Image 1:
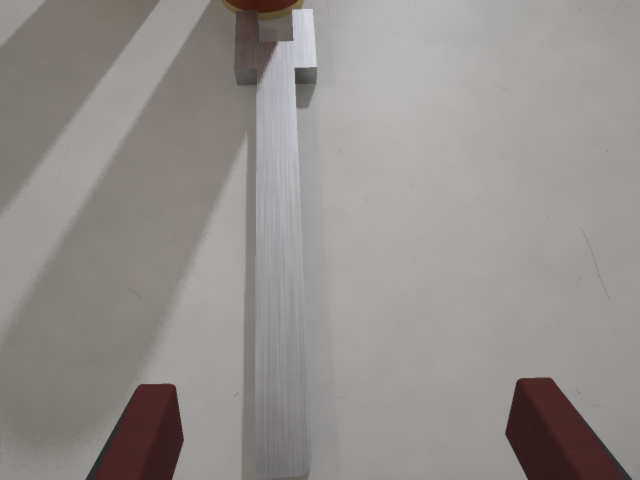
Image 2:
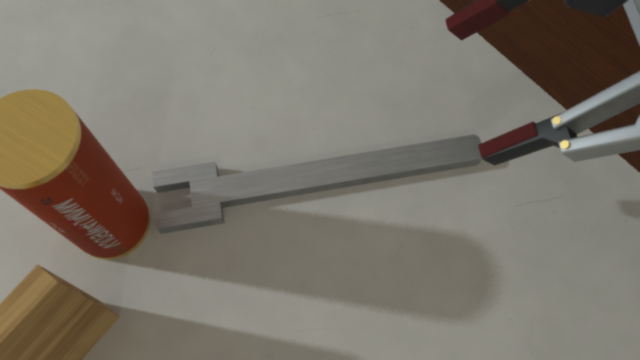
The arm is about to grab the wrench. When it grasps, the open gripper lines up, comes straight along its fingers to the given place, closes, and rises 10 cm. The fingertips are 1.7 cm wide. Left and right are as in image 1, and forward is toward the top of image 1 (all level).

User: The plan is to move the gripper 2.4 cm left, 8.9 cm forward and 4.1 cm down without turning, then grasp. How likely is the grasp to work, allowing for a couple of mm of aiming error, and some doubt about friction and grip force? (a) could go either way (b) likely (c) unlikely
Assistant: a

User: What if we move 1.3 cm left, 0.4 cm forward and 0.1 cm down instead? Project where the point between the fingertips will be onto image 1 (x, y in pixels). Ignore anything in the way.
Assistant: (294, 394)

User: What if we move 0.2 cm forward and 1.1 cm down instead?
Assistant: (343, 405)

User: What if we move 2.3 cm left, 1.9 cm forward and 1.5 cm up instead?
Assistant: (256, 318)

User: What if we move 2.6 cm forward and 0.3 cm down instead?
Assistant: (343, 315)

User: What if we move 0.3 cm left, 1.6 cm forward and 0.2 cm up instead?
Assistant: (335, 344)

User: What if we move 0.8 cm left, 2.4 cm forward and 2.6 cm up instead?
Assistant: (318, 285)

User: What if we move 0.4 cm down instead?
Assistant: (345, 411)
